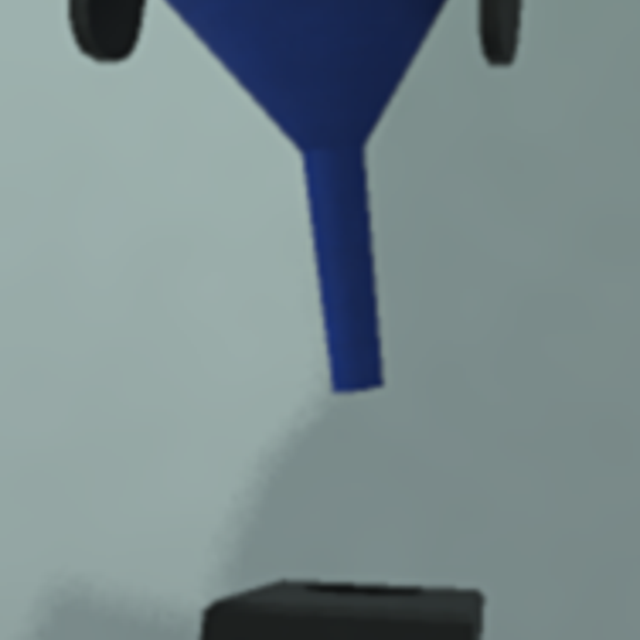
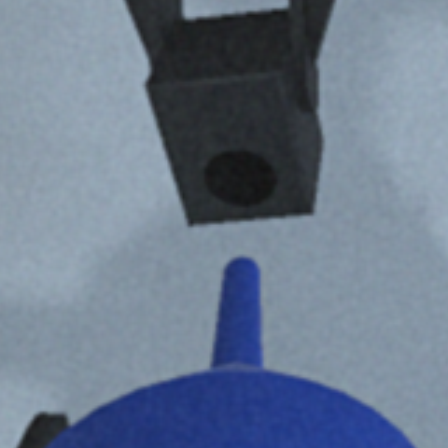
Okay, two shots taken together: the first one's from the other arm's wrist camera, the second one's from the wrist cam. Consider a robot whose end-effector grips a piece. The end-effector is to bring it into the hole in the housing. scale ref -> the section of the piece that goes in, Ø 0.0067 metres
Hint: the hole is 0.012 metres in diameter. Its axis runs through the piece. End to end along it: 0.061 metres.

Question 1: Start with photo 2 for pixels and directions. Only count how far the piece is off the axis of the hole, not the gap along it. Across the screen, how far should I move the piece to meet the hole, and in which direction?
3 mm to the left
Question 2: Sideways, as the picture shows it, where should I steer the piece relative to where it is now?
Further left
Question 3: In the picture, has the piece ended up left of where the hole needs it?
No
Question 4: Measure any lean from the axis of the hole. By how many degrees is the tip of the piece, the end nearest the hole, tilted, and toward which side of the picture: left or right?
5° to the left
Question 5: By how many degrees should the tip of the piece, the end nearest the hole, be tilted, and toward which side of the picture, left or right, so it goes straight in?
5° to the right
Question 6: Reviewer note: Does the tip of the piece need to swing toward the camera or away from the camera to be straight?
The tip needs to swing 15° toward the camera.
